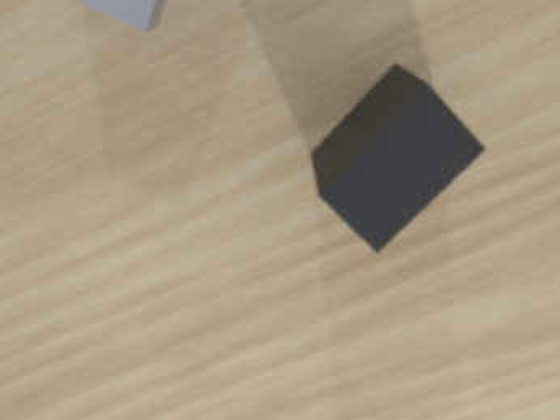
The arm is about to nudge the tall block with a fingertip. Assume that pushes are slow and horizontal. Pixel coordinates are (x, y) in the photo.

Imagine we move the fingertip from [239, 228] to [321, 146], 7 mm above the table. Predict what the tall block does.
It slides, and turns clockwise by about 10° (seen from above).
